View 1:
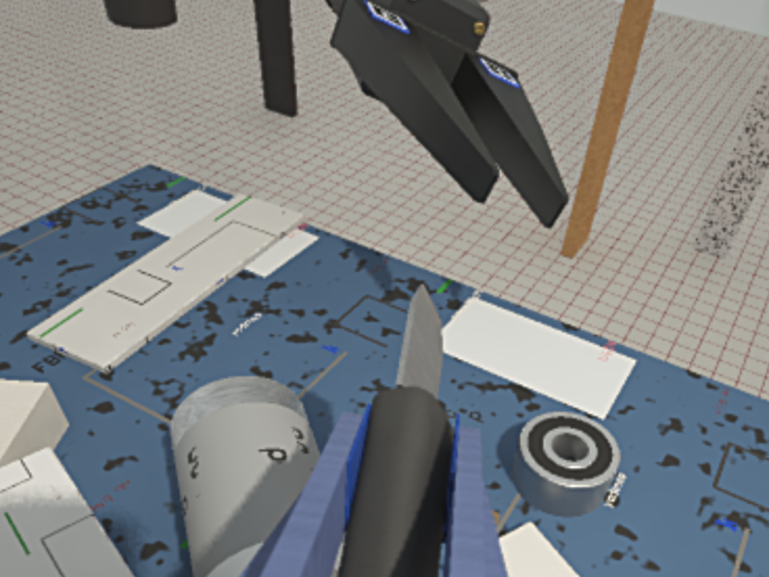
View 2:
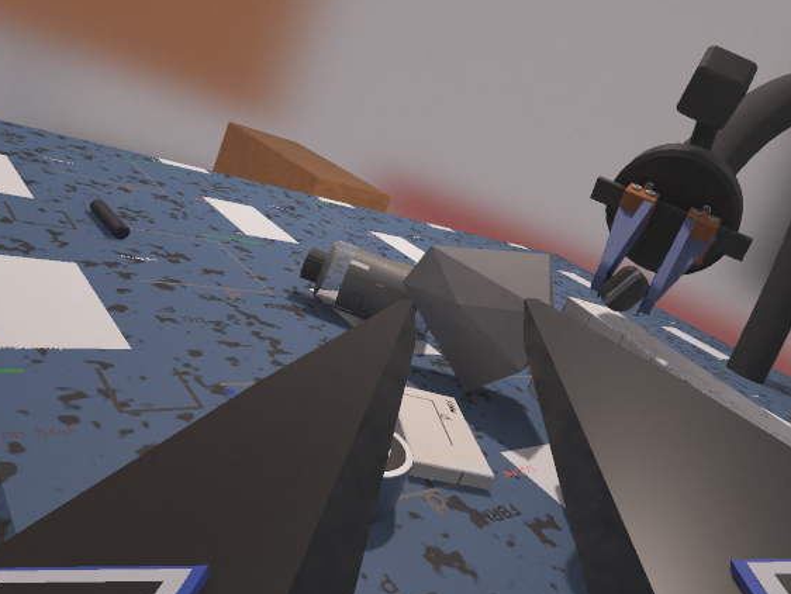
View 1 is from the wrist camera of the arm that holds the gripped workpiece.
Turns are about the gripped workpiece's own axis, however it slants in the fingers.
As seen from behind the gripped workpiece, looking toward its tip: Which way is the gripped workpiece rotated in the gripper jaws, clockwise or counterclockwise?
Counterclockwise
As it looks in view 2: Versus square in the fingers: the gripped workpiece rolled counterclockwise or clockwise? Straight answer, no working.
Clockwise
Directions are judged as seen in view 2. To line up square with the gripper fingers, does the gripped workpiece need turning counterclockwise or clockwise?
Counterclockwise
